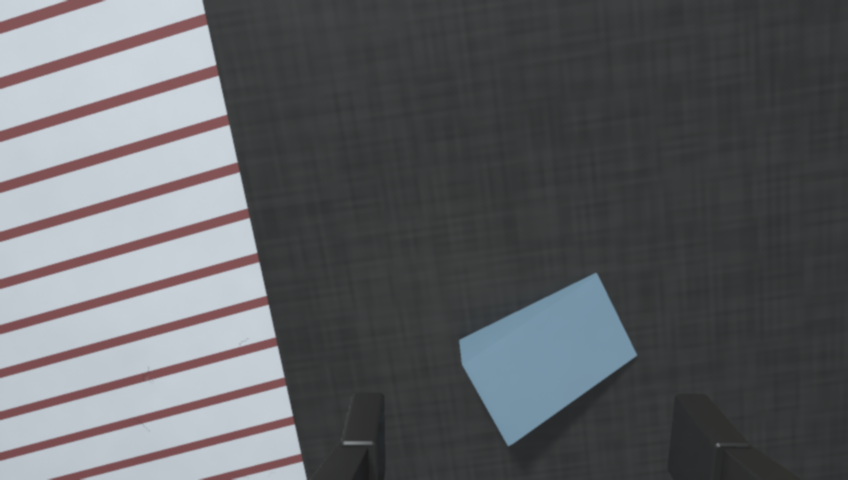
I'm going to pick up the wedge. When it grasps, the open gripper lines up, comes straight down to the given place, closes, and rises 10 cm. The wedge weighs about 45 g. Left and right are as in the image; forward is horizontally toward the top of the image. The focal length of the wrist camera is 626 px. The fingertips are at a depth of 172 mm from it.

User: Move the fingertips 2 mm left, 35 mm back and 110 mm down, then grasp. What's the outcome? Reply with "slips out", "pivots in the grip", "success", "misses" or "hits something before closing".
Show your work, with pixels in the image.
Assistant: Open fingertips: (398, 370) and (568, 371)
Their height above the table: 17 mm
Way in: clear.
The fingers overlap it by 10 mm from their tips.
They meet a corner or a slope.
That's too steep for friction to hold.
Answer: slips out

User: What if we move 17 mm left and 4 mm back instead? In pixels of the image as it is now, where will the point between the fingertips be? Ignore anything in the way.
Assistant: (463, 444)
